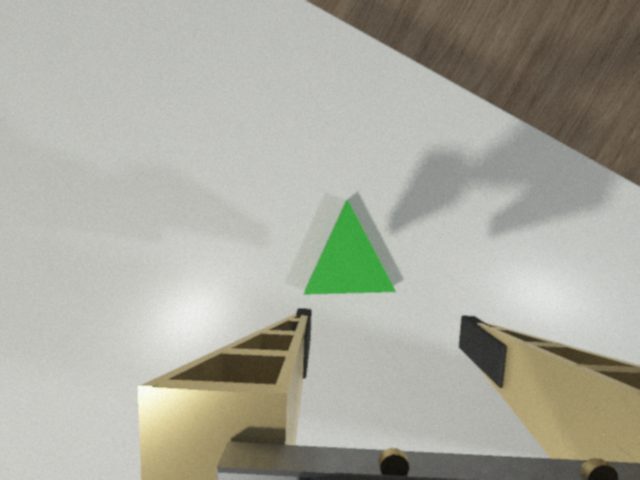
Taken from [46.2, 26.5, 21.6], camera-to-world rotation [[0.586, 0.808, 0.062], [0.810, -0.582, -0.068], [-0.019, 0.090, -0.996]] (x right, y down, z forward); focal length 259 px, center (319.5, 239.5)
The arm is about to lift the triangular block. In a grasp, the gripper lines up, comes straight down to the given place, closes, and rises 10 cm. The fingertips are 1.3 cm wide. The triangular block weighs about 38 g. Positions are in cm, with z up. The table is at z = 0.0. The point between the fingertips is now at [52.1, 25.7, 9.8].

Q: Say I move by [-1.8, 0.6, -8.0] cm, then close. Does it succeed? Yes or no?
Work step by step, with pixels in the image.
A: Open fingertips: [309, 259] and [399, 263]
Their height above the table: 1.9 cm
Way in: clear.
Between the pads: nothing. They close 0.3 cm short of it.
Answer: No

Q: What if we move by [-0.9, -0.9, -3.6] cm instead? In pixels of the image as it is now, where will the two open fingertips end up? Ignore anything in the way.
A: [293, 296] and [406, 301]

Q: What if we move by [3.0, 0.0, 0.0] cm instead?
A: [348, 374] and [493, 381]

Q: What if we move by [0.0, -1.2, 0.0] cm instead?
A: [291, 338] and [437, 344]

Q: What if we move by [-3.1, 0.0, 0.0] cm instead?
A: [272, 273] and [422, 279]
